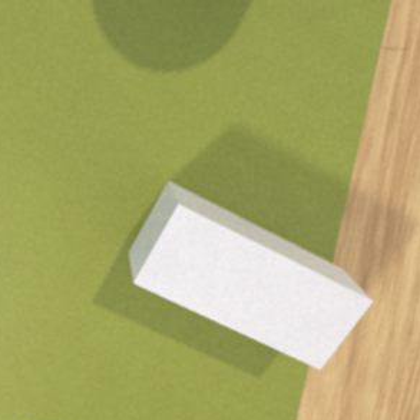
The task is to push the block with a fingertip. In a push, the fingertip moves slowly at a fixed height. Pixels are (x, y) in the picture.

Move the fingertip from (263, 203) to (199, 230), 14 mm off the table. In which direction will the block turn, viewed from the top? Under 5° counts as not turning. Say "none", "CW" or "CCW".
CCW
